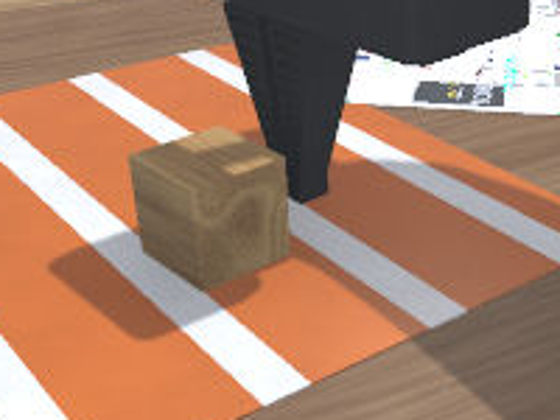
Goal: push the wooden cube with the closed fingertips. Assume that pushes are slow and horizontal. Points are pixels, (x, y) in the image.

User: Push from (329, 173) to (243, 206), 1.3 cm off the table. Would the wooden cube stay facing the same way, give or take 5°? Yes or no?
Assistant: Yes
